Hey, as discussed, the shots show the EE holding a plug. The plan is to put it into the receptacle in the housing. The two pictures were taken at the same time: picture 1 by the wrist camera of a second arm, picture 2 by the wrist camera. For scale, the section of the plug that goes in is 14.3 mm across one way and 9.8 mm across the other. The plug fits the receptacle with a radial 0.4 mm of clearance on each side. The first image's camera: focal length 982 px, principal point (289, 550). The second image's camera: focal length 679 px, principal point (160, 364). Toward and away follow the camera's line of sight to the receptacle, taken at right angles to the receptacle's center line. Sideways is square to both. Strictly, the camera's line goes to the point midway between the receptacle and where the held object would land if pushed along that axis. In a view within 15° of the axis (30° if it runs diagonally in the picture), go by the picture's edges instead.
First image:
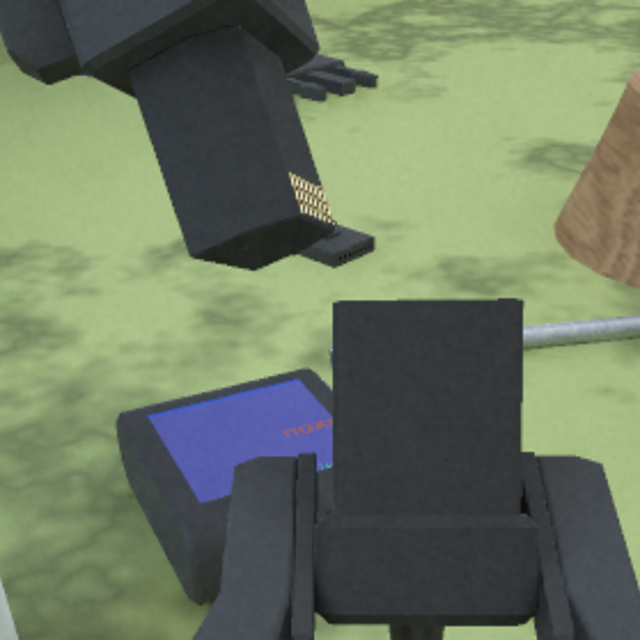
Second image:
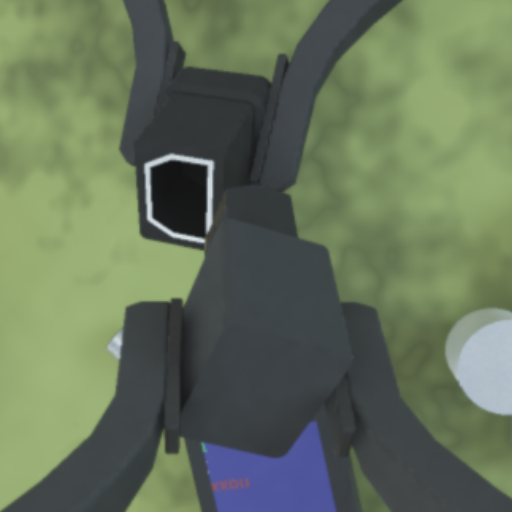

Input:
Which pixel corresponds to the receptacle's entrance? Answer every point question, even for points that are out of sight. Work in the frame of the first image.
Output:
(418, 320)
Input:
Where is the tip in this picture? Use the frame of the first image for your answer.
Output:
(271, 245)
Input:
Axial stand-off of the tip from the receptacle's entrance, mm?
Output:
6 mm
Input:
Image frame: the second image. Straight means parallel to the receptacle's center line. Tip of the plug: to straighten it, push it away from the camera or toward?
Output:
Toward
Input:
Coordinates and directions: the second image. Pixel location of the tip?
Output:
(243, 222)
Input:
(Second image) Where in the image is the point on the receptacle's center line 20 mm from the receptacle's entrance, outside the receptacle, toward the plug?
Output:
(135, 266)
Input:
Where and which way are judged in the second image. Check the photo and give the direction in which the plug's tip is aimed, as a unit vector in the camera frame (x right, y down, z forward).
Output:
[0.04, -0.71, 0.71]
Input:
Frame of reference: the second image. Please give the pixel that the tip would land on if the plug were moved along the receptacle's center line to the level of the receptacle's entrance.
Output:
(254, 201)
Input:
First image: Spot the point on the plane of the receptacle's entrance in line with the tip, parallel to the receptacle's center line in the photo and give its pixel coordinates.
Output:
(271, 318)
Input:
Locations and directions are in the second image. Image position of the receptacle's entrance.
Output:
(178, 198)
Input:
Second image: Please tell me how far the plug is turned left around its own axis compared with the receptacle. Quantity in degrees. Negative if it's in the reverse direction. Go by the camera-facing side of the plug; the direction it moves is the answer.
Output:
-18.4
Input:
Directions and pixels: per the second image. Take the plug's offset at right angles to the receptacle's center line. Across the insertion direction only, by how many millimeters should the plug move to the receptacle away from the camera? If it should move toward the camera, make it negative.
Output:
+7 mm
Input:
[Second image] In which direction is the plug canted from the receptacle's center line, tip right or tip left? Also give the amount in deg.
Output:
left, 16.2°
